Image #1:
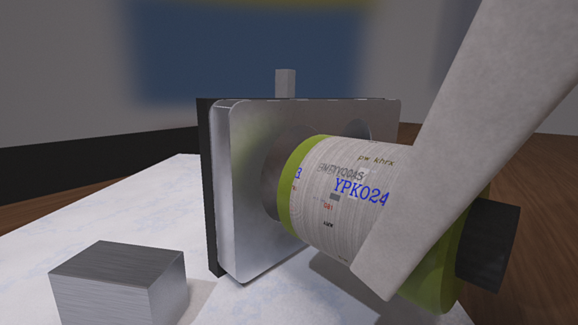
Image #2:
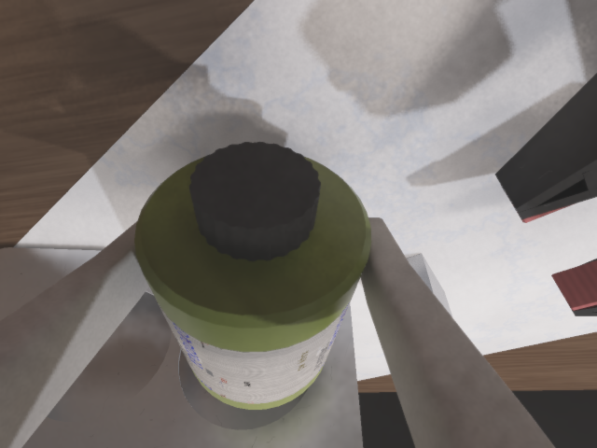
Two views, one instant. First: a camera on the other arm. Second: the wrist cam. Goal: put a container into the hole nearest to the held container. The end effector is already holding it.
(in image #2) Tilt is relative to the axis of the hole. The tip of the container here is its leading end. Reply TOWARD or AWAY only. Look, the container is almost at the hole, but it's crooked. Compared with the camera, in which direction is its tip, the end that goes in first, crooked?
AWAY
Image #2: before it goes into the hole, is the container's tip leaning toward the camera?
no
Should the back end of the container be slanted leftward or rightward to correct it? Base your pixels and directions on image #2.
It should be slanted leftward.
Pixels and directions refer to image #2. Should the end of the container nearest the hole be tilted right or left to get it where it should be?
right
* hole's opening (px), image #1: [298, 174]
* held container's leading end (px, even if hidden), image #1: [314, 186]
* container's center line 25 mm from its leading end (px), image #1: [349, 197]
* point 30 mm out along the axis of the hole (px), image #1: [335, 186]
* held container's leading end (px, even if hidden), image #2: [259, 332]
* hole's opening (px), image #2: [248, 351]
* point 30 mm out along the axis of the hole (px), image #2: [241, 322]
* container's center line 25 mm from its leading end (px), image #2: [259, 307]
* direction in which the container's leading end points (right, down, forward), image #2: [-0.07, 0.65, 0.75]
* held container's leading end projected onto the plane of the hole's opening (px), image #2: [262, 349]
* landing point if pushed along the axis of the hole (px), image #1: [291, 178]
